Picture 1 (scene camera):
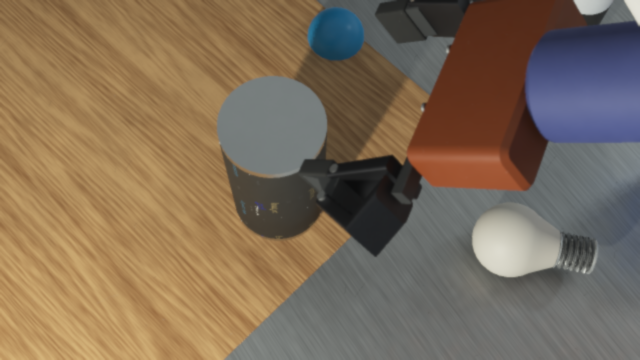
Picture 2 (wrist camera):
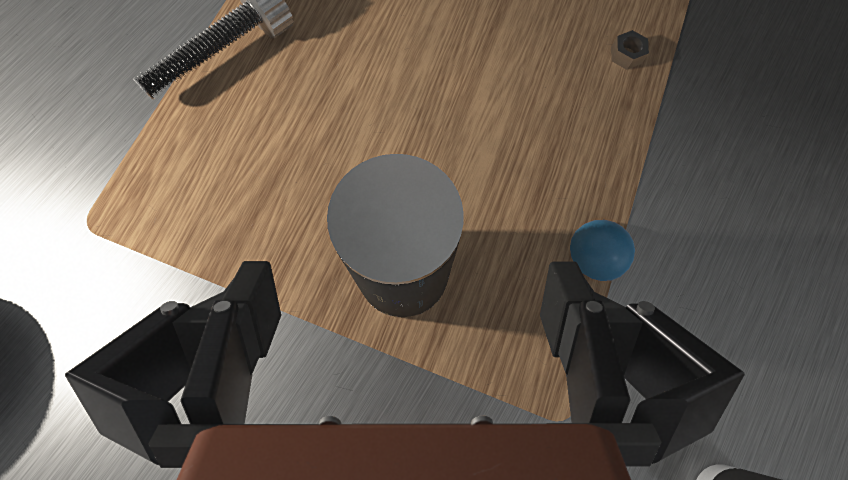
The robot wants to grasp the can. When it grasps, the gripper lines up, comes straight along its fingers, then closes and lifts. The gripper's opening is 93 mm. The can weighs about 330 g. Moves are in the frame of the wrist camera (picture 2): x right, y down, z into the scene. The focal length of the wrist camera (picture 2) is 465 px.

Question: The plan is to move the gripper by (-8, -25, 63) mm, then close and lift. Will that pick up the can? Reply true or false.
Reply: true

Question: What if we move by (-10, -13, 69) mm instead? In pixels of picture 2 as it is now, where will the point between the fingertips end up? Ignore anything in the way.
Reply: (395, 248)

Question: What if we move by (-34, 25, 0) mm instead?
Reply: (313, 361)
